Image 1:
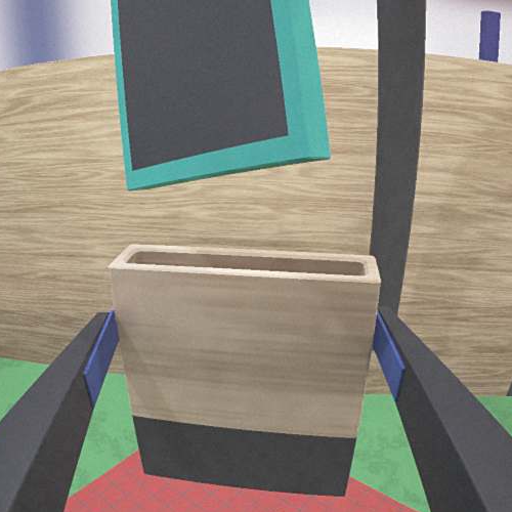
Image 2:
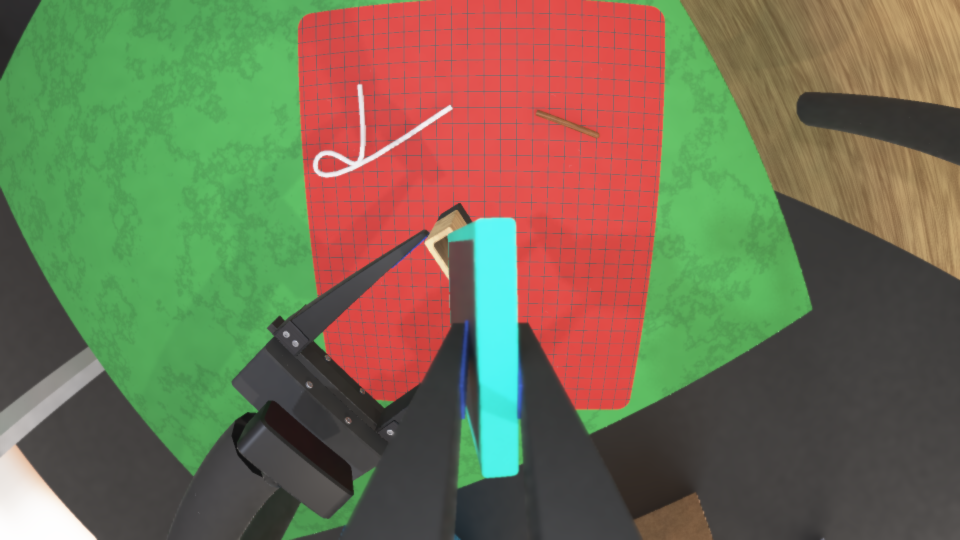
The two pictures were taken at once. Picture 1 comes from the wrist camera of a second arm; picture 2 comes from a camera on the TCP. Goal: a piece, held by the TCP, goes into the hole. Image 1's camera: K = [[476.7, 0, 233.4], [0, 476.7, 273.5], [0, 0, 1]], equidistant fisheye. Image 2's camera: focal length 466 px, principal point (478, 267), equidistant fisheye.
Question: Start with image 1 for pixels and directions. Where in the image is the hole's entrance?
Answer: (243, 260)
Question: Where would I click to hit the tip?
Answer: (213, 176)
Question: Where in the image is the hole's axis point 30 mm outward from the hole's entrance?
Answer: (241, 141)
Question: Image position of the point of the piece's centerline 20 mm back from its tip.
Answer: (203, 93)
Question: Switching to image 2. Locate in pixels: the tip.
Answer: (458, 294)
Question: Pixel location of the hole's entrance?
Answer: (471, 287)
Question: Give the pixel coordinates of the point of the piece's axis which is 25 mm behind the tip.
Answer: (462, 301)
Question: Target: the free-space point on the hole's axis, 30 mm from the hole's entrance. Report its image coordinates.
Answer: (468, 309)
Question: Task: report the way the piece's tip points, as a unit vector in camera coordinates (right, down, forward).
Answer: [-0.11, -0.05, 0.99]
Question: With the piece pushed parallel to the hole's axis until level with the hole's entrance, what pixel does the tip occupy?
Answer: (461, 279)
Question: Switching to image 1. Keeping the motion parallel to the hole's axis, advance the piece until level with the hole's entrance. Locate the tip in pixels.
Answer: (216, 262)
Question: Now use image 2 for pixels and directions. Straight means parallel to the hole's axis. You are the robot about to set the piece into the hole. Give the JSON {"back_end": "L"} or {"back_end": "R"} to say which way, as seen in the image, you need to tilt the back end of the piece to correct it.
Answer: {"back_end": "L"}
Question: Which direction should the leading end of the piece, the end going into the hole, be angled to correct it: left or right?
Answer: right
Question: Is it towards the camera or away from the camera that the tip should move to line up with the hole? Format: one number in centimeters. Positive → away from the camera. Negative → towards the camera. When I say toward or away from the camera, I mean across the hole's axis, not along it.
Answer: +0.32
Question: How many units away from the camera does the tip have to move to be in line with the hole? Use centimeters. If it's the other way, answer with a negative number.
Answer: +0.32
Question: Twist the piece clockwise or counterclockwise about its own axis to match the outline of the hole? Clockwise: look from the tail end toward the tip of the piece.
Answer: counterclockwise
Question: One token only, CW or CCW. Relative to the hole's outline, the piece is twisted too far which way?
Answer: CW
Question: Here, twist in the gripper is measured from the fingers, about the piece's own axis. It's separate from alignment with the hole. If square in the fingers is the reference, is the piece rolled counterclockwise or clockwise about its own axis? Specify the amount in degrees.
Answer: 1° counterclockwise
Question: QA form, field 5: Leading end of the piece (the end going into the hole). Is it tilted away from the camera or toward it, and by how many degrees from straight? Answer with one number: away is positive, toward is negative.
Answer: 16°
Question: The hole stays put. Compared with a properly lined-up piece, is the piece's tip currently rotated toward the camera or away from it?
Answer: The tip is rotated 16° away from the camera.
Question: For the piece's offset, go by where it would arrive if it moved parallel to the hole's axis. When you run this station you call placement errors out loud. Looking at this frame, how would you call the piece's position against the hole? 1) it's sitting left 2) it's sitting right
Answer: 1
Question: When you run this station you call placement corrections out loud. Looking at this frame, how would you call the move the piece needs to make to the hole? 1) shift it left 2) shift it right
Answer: 2
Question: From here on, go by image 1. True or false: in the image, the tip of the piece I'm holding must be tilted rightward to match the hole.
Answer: False
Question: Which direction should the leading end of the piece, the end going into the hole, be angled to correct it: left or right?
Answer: left
